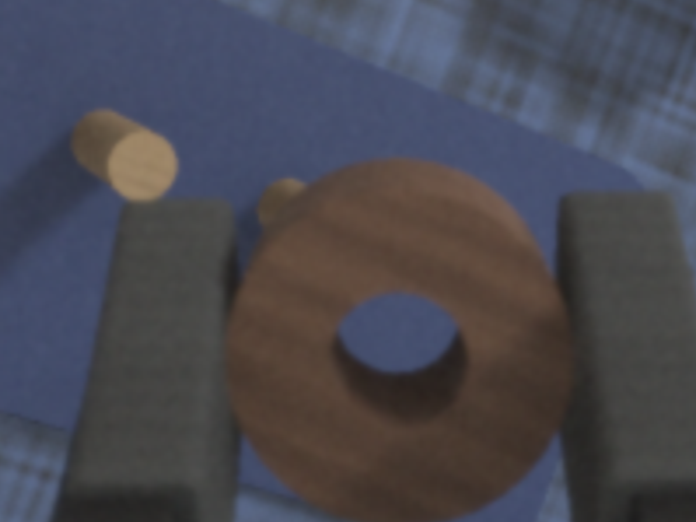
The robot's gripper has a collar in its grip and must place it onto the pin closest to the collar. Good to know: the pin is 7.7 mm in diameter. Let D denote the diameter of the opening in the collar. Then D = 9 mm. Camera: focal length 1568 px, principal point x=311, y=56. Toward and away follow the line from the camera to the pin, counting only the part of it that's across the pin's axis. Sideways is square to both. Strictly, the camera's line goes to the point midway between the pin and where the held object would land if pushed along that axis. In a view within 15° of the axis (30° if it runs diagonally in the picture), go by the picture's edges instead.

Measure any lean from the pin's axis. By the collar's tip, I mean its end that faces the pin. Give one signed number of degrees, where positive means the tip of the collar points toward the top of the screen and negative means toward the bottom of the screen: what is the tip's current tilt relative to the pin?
13

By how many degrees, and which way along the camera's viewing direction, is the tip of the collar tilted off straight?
17° away from the camera

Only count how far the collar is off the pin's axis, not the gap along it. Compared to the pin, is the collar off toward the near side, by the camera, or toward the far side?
Toward the far side, 4.0 mm.

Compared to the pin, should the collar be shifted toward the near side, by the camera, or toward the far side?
Toward the near side, 4.0 mm.

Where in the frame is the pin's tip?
x=142, y=166

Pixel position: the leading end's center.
x=396, y=311

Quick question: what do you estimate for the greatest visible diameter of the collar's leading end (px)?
312 px

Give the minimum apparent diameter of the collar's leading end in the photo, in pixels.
303 px

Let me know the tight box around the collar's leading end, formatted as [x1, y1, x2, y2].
[241, 157, 553, 462]

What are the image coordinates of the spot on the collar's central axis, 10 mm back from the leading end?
x=398, y=353

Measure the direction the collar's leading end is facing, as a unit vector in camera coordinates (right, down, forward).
[0.05, -0.11, 0.99]

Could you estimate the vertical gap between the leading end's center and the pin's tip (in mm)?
65.2 mm

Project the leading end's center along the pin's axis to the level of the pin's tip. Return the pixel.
x=176, y=177
